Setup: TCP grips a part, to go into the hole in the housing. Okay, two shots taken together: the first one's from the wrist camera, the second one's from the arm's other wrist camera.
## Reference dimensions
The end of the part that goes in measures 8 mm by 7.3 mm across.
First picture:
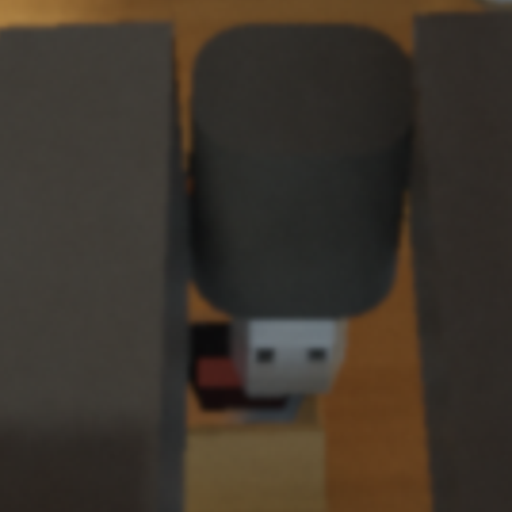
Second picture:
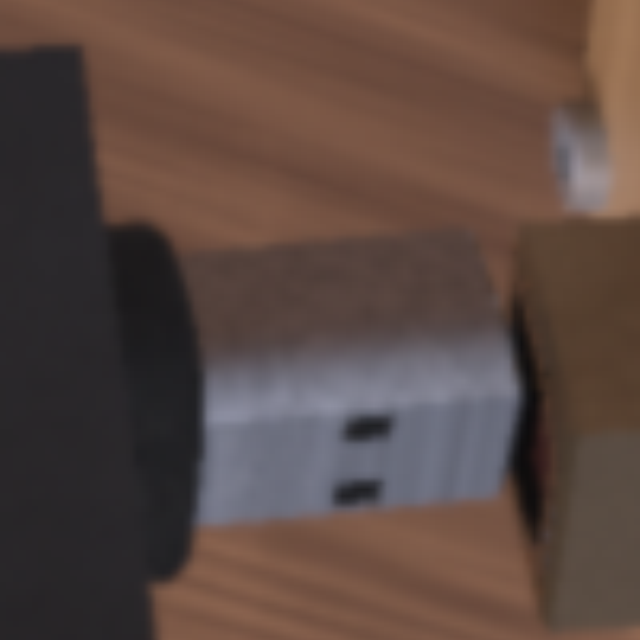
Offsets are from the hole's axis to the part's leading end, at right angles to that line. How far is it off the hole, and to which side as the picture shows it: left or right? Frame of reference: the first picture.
3.2 mm to the right
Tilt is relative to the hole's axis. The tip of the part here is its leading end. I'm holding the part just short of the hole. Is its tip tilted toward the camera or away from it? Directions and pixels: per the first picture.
Away from the camera.
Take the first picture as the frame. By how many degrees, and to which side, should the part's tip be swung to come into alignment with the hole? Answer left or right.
3 degrees, right
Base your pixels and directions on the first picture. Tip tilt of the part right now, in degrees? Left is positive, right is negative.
+3°
